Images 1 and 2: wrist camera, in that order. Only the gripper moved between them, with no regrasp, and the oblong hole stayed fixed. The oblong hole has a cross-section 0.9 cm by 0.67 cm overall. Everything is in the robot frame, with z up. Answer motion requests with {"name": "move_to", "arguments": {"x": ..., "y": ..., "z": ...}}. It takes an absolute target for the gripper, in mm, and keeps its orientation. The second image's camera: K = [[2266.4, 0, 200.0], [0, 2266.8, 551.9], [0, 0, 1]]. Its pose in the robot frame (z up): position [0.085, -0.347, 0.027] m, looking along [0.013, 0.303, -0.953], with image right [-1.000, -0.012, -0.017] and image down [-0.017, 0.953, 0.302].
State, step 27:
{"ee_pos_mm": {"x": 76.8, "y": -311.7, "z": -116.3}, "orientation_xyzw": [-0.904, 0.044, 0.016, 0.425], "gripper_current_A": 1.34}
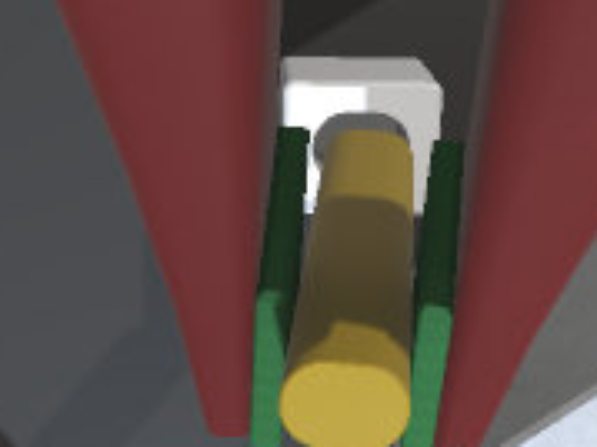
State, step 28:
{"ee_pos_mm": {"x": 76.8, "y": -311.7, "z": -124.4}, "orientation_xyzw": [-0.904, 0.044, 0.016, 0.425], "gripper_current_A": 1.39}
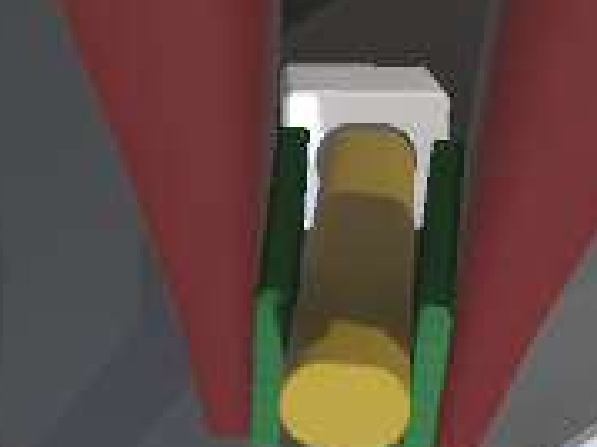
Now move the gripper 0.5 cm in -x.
{"name": "move_to", "arguments": {"x": 71.8, "y": -311.7, "z": -124.4}}
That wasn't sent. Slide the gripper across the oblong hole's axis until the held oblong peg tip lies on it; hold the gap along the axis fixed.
{"name": "move_to", "arguments": {"x": 77.0, "y": -311.5, "z": -124.4}}
